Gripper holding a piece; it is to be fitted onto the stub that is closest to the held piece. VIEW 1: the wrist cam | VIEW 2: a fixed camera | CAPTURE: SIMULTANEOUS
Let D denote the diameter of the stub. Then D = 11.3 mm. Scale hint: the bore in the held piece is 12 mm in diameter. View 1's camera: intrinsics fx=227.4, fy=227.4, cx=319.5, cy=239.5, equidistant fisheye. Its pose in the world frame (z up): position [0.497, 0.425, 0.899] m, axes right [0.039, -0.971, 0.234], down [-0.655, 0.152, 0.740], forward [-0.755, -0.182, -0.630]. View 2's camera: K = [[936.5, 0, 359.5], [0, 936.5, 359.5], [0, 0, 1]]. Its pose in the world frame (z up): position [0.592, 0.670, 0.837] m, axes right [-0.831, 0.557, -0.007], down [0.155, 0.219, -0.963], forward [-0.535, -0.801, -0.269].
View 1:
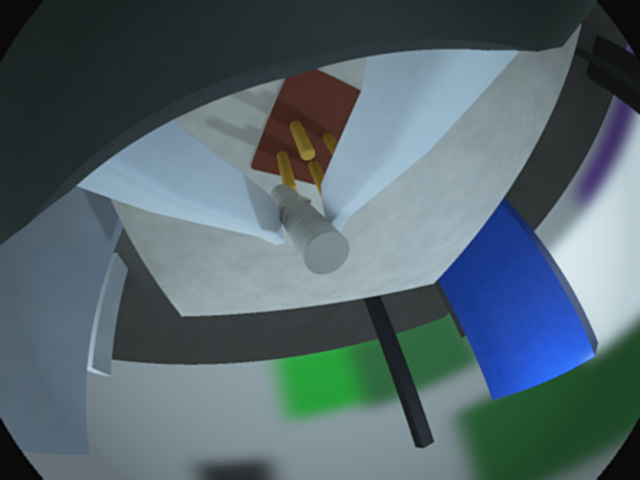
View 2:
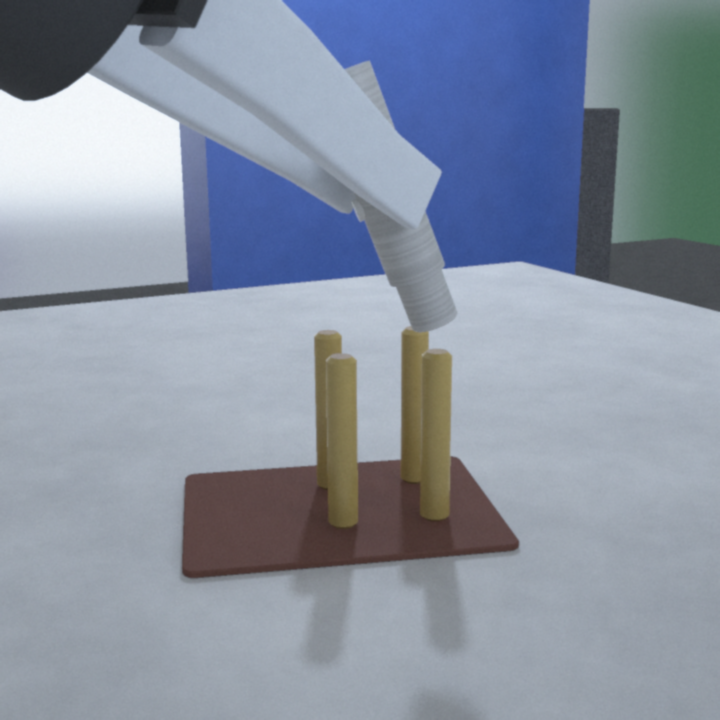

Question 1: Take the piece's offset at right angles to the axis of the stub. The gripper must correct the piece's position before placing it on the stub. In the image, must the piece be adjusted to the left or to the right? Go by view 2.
To the right

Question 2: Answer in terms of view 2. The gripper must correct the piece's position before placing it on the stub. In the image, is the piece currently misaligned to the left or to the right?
To the left

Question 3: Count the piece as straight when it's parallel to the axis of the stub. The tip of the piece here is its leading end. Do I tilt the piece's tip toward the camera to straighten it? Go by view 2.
Yes.

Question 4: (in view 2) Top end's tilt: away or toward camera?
toward

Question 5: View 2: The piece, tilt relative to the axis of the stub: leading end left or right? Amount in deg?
Right, 20°

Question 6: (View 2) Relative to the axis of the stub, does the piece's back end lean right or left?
Left

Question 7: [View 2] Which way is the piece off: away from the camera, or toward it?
toward
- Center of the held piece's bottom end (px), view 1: [281, 194]
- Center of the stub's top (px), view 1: [290, 191]
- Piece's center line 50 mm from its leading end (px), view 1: [300, 218]
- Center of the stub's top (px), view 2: [437, 351]
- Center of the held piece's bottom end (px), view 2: [435, 321]
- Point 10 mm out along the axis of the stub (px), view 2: [437, 324]
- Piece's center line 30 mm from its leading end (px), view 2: [405, 243]
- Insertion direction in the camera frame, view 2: [0.01, 0.96, 0.27]
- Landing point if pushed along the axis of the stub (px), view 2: [434, 359]
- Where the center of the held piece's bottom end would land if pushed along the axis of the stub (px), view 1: [279, 184]
